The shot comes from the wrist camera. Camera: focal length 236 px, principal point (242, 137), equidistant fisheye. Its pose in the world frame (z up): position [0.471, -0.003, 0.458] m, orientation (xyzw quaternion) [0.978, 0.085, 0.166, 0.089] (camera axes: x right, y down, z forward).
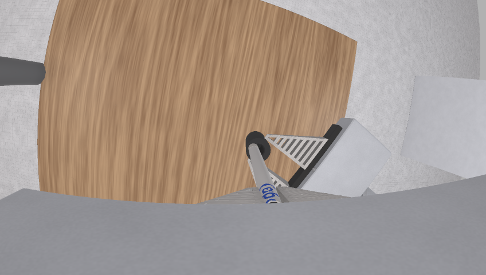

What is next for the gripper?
Move the grasped pen 5 mm right and 4 mm down in the image. Then push it straight in.

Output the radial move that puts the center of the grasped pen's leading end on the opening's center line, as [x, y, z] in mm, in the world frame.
[5.5, -3.2, 1.9]

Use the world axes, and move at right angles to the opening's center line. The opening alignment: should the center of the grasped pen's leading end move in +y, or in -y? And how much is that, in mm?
3 mm -y

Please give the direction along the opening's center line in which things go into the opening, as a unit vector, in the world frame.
[0.32, -0.01, -0.95]
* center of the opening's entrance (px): (258, 150)
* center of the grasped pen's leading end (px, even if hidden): (253, 148)
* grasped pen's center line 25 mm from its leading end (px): (255, 154)
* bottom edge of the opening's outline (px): (258, 155)
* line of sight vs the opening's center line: 12 deg
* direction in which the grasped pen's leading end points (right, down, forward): [-0.02, -0.16, 0.99]
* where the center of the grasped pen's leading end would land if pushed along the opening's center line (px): (252, 145)
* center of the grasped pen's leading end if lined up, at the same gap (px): (259, 152)
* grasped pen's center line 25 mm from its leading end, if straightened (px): (254, 154)
